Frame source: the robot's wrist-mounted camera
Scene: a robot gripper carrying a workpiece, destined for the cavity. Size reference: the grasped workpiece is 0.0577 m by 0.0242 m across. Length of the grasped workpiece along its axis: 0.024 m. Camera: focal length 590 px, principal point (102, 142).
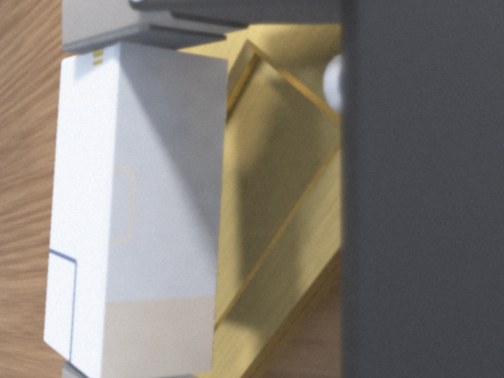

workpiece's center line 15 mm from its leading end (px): (120, 206)
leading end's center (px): (185, 207)
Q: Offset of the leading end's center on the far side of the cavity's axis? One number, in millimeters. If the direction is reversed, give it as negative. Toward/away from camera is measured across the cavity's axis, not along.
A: +0.1
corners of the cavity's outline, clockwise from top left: (248, 51), (339, 130), (194, 348), (139, 259)
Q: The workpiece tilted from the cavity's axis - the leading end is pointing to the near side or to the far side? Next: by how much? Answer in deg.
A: 4.7° to the near side
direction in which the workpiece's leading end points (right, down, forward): [0.89, 0.07, 0.45]
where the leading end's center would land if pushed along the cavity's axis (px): (219, 205)
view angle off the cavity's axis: 46.8°
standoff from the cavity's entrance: 9.4 mm
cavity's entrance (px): (219, 207)
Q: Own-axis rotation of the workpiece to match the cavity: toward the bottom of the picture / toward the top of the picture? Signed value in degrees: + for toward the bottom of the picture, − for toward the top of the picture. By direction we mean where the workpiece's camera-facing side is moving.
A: +37.3
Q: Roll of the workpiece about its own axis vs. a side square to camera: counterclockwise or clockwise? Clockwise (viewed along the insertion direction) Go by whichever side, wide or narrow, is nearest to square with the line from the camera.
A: clockwise
